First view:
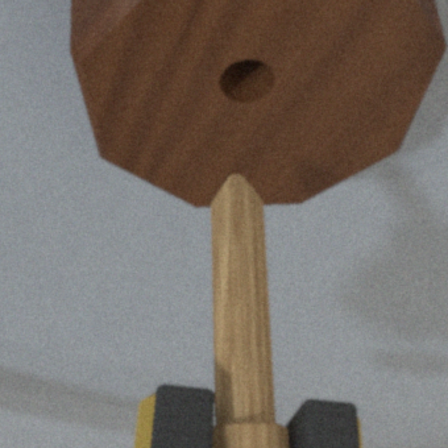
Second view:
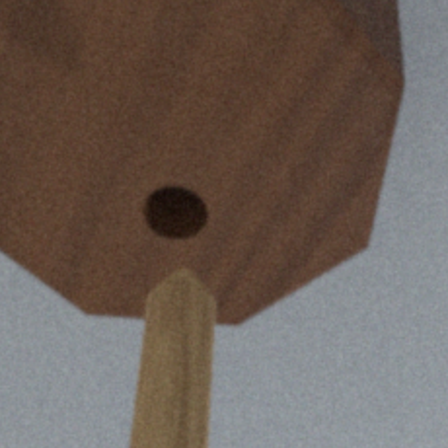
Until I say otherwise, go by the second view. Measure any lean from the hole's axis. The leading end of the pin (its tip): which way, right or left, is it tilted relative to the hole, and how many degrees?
Left, 2.6°

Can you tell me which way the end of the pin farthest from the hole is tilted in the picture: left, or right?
Right

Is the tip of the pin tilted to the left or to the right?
The tip is tilted to the left.

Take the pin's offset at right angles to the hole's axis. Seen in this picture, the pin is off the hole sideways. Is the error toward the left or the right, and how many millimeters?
Toward the right, 3 mm

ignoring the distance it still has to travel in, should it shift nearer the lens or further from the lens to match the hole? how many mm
further from the lens, 5 mm

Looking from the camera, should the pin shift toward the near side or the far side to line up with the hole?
Far side
